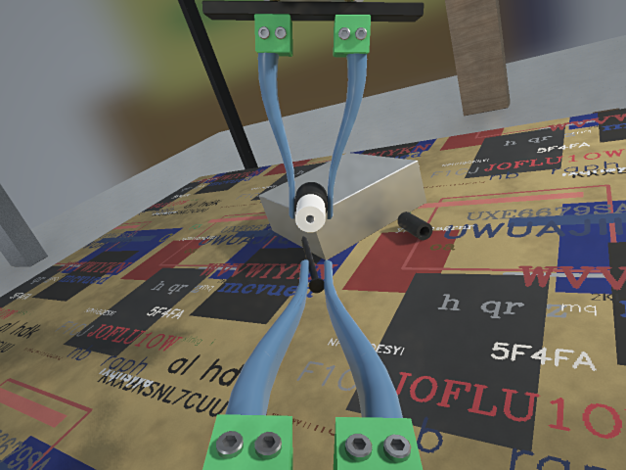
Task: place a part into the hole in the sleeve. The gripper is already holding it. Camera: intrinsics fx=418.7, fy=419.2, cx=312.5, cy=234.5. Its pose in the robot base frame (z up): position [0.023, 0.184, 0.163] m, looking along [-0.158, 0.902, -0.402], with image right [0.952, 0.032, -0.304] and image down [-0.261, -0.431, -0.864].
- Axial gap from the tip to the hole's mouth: 17 mm
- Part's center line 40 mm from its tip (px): [315, 279]
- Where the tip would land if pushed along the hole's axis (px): [304, 222]
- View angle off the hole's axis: 24°
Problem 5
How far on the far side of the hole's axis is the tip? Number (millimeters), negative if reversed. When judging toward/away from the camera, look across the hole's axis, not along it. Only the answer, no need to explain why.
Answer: 2
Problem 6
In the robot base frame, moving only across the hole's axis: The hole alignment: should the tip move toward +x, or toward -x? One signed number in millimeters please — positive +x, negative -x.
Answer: 3
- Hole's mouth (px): [310, 219]
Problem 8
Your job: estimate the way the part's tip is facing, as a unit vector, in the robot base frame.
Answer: [-0.16, 0.98, 0.07]
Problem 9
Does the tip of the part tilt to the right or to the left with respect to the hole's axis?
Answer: Left
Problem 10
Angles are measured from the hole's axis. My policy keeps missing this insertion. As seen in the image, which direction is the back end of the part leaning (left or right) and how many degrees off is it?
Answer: Right, 9 degrees
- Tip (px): [303, 236]
